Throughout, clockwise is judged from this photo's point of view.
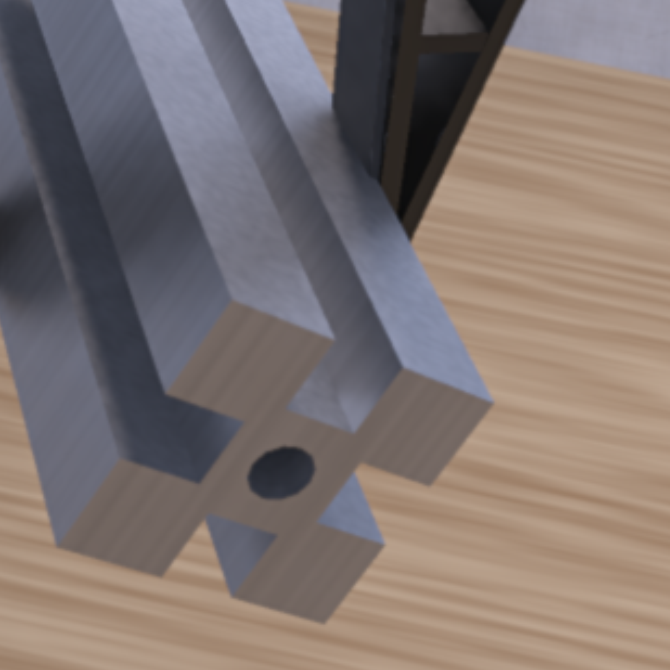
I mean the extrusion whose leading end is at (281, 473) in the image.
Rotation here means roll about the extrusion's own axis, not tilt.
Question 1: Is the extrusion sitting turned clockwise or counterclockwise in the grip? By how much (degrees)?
Clockwise, 30°

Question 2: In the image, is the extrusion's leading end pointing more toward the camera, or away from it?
Toward

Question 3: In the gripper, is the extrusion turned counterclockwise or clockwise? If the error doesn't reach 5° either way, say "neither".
Clockwise
